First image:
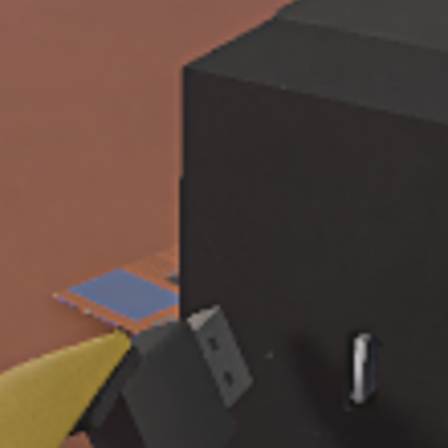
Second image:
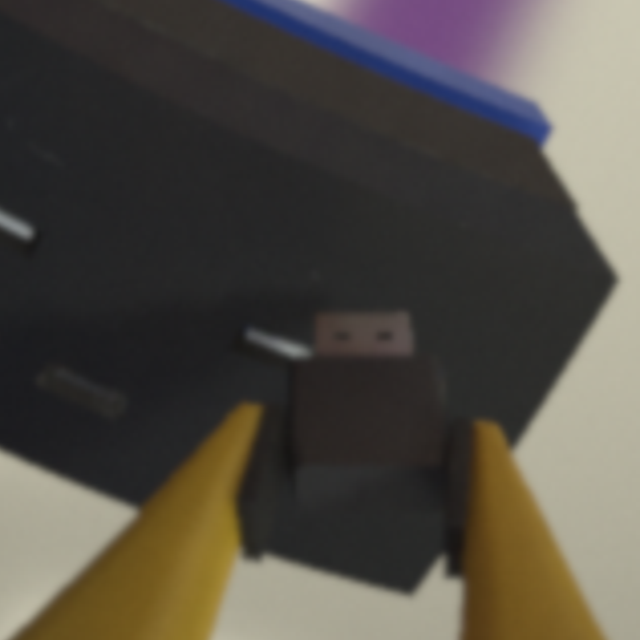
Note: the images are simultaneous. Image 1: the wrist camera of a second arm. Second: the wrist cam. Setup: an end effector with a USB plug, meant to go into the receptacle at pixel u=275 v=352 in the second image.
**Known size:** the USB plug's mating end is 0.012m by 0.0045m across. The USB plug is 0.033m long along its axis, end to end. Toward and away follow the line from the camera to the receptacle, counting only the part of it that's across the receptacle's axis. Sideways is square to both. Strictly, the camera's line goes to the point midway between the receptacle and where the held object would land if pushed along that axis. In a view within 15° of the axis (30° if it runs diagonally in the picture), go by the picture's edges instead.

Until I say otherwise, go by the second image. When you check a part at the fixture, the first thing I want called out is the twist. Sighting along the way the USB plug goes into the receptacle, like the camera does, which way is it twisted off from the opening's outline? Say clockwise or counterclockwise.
counterclockwise
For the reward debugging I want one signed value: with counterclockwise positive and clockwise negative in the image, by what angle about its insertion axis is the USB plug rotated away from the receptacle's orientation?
27°
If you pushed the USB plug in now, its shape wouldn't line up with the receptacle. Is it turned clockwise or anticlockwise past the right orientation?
It's turned anticlockwise past it.
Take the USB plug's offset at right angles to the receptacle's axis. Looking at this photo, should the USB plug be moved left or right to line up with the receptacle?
It should be moved left.
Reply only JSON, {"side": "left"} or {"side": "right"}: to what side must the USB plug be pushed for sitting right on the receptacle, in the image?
{"side": "left"}
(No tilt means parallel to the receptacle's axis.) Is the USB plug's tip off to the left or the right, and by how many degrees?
The right, 3°
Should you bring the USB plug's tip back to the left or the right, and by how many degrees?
The left, 3°
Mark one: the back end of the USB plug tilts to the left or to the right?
left
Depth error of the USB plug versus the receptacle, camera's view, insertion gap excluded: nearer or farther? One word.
nearer
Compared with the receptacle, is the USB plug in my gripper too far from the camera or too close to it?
It's too close to the camera.
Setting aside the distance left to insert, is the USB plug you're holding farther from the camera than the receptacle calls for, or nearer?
Nearer
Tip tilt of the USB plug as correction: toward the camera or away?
As correction, the tip should be tilted 6° away from the camera.
